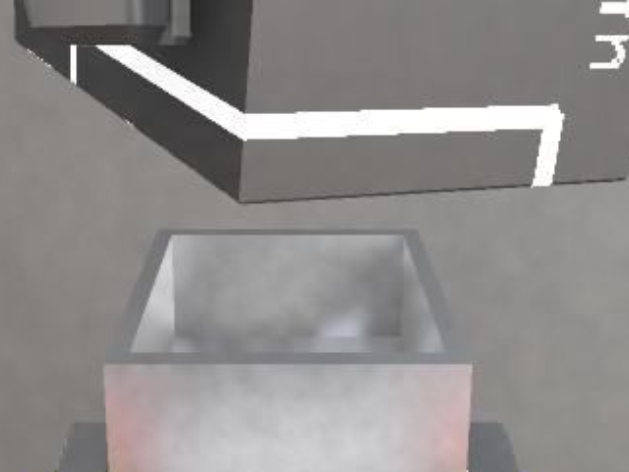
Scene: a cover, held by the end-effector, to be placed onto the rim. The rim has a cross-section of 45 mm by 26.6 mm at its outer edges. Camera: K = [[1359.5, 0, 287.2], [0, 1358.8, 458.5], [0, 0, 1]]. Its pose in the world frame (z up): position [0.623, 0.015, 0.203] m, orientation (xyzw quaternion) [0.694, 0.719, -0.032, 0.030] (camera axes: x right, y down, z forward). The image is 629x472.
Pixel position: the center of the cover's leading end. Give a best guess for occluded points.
(286, 104)

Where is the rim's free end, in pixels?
(287, 285)

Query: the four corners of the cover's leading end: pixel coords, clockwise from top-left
(14, 43), (316, 41), (627, 182), (238, 206)

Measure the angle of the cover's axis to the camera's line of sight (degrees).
77°

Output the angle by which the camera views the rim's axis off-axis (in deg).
75°

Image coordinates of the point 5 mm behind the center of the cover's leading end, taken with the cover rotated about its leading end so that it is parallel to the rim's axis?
(286, 42)

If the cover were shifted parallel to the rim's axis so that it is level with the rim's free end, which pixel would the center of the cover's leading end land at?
(286, 284)

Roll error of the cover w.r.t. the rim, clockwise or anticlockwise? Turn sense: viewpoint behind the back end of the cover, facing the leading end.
anticlockwise

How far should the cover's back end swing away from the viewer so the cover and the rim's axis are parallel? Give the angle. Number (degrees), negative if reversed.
6

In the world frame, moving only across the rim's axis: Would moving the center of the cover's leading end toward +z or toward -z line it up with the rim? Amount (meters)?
0.0000 m

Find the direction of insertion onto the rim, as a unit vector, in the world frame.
[0.93, 0.00, -0.37]

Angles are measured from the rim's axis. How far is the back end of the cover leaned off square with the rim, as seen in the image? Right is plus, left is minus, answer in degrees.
5°

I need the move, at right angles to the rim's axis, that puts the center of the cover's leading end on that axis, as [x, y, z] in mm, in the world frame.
[0.0, 0.1, 0.0]

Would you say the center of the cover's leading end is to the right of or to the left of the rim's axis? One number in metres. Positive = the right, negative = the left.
-0.0001

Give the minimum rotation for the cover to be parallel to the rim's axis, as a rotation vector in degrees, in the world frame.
[2, -5, 5]

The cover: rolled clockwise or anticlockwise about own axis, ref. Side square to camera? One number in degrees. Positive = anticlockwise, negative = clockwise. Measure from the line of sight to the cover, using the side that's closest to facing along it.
27

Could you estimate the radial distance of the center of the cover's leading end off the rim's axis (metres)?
0.0001 m
